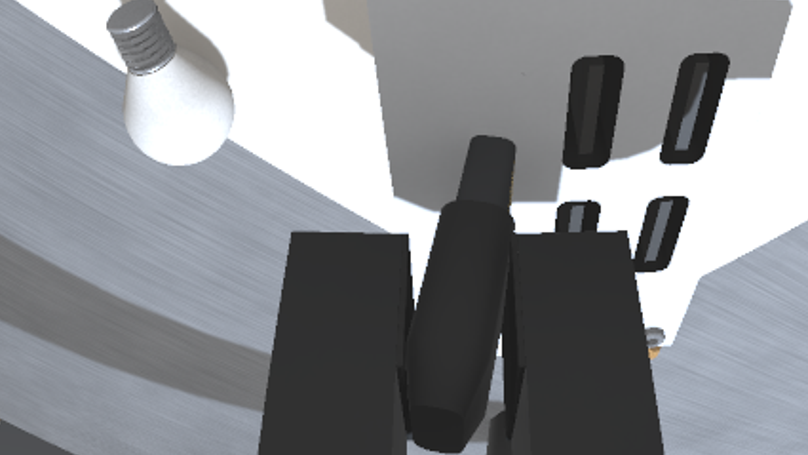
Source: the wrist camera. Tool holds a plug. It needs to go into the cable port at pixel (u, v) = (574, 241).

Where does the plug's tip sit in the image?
[490, 184]

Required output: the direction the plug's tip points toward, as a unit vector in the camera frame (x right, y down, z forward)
[0.19, -0.65, 0.74]

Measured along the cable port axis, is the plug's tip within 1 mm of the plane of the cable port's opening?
yes

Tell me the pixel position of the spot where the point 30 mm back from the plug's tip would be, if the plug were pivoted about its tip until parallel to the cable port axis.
[499, 383]

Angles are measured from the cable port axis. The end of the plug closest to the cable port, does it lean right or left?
It leans right.

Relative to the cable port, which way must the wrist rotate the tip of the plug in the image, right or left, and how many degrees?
Left, 11 degrees

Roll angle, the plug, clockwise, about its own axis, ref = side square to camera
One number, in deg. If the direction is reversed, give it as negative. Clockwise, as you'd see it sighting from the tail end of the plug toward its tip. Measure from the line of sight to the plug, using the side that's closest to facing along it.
-5

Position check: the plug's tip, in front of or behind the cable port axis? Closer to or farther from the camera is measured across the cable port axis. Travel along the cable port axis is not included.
in front

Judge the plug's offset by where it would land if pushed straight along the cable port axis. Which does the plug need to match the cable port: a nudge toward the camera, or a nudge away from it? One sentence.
It needs a nudge away from the camera.
